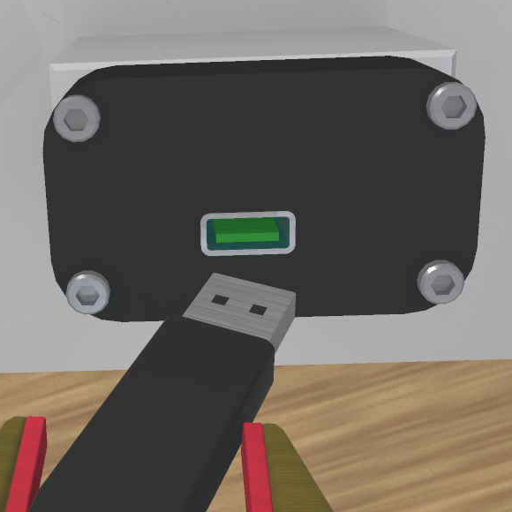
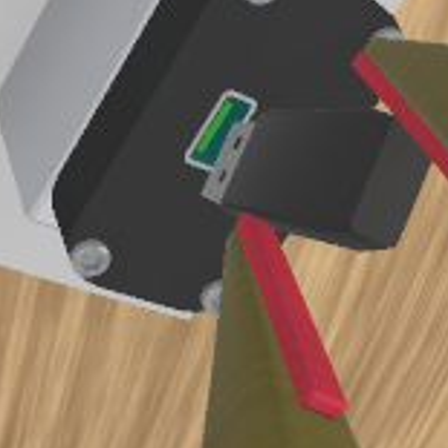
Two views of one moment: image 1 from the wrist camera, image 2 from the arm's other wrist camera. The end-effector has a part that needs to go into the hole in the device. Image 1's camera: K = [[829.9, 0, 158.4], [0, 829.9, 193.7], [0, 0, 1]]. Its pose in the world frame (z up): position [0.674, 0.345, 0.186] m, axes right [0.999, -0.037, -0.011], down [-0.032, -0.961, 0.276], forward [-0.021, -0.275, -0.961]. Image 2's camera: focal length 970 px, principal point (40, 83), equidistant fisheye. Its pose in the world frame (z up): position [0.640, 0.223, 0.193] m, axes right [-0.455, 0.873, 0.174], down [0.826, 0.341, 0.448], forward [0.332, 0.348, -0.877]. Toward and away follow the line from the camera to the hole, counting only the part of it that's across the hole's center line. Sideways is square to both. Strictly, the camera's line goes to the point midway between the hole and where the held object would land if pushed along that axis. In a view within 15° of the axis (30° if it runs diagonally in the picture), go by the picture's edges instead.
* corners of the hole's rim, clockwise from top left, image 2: (228, 94), (252, 104), (212, 167), (188, 157)
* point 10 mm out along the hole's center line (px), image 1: (254, 256)
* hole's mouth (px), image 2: (220, 131)
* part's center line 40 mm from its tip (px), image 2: (357, 179)
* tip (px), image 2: (229, 164)
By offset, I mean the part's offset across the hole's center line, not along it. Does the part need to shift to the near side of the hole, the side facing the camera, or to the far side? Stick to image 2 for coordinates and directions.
far
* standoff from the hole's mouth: 13.5 mm
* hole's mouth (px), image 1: (248, 233)
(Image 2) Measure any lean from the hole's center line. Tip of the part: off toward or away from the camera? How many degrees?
Away, 24°
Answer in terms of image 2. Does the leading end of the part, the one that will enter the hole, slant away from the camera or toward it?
away
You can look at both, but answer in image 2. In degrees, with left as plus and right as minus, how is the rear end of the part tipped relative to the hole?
-16°
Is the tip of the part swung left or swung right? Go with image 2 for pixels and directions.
It's swung left.
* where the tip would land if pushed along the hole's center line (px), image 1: (245, 259)
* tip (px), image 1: (253, 294)
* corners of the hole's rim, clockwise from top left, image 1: (206, 219), (289, 216), (289, 248), (206, 250)
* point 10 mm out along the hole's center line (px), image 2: (241, 163)
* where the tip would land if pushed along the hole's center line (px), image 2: (200, 120)
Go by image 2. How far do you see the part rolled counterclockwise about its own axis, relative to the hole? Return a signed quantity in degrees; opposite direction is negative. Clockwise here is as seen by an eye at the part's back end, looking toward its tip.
-3
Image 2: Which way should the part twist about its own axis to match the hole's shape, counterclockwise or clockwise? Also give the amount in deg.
counterclockwise, 3°
